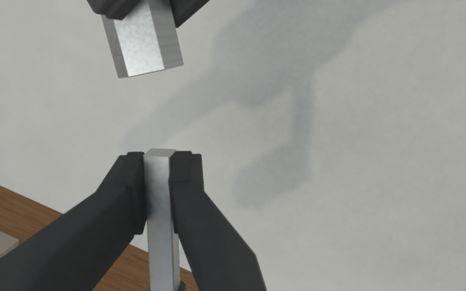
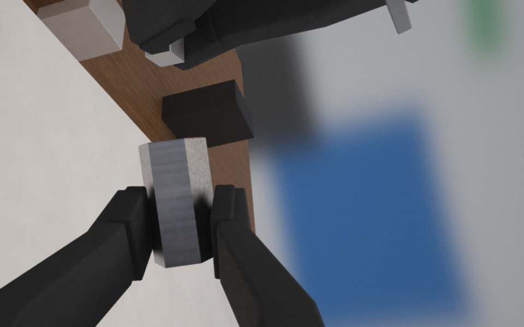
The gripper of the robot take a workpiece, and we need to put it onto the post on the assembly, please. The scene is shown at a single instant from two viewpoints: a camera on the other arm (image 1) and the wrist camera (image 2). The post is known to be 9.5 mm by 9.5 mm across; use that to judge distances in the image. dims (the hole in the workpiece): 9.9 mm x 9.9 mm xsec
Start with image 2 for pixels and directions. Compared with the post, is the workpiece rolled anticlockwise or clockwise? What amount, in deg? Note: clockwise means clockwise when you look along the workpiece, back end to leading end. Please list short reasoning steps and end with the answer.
Across its leading end, its midline runs from [140, 145] to [203, 137]
Matched to the post, that would run from [144, 145] to [200, 136]
So it's rolled about 20° clockwise
Answer: clockwise, 20°
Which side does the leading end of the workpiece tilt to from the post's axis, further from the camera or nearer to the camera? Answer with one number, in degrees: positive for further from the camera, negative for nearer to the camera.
-10
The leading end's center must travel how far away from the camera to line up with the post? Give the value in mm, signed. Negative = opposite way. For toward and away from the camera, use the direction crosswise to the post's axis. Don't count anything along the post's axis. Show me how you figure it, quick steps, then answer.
Image 2: leading end at [171, 141], post at [165, 59]
Image 1: leading end at [151, 72], post at [160, 152]
Let g be the gap along the axis, d the offset away from image 2's camera, and s the offset to the right in image 2
s ≈ 1.8 mm
In image 2 it looks 25.5 mm out along the axis: 0.91 g + 0.41 d = 25.5
In image 1 it looks -1.8 mm across the axis (right is positive): -0.66 d - 0.75 s = -1.8
Solving: g = 27.7 mm, d = 0.7 mm
Answer: -0.7
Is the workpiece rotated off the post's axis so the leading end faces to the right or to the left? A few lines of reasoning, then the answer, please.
Leading end at [171, 141]
30 mm back along its center line: [184, 233]
If it were straight, that would be at [173, 235]
The difference has a component of 11.6 px to the right
At about 3.23 px/mm, that's 11.6 / 3.23 = 3.6 mm
Its back end leans asin(3.6 / 30) = 7° that way, so its leading end points to the left
Answer: left
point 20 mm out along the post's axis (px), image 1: [157, 95]
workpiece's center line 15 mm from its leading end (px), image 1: [139, 24]
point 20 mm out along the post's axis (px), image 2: [165, 117]
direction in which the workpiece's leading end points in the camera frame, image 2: [-0.13, -0.99, -0.02]
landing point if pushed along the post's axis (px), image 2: [170, 60]
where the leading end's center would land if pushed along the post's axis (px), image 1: [154, 153]
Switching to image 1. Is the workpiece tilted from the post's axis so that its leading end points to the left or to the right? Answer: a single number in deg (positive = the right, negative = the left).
12
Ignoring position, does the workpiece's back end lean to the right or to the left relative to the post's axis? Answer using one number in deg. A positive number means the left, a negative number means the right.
12
